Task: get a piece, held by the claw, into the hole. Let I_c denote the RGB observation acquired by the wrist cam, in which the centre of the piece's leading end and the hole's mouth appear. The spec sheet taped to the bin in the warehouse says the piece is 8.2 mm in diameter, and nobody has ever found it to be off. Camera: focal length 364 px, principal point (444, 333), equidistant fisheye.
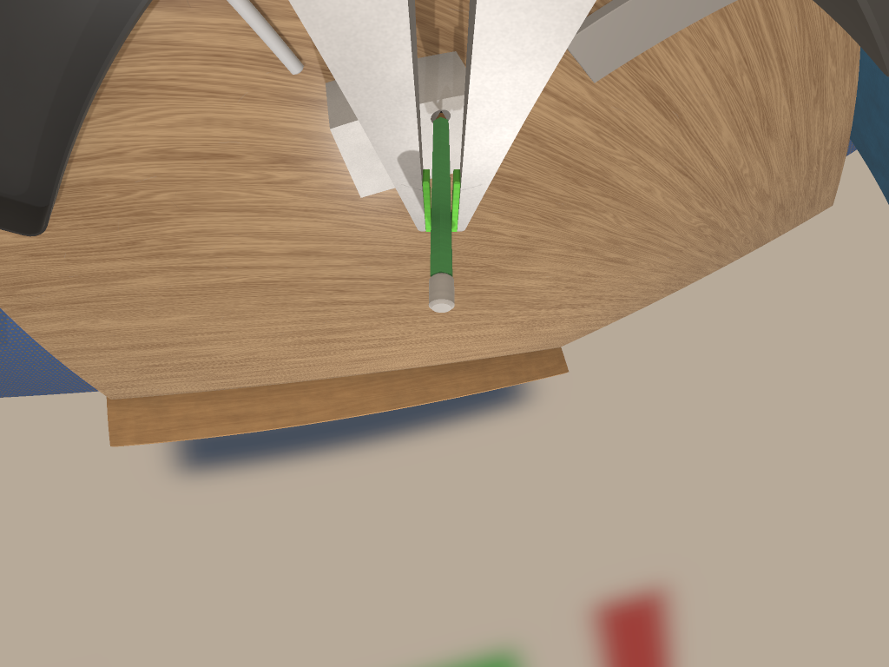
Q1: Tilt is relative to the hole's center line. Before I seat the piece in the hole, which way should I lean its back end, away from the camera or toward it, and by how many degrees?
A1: Away from the camera, by 11.9 degrees.

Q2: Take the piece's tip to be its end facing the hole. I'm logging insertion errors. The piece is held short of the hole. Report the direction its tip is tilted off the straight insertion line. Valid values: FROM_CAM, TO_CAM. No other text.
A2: FROM_CAM

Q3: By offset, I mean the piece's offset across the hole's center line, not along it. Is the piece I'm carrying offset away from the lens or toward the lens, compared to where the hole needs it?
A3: It's offset toward the lens.

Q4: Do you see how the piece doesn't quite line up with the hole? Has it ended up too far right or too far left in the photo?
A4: It's ended up too far right.

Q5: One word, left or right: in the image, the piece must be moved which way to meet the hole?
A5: left

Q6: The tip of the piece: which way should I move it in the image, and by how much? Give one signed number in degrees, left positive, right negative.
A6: 11.2°

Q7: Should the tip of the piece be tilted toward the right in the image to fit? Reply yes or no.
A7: no

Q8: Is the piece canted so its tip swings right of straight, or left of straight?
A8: Right
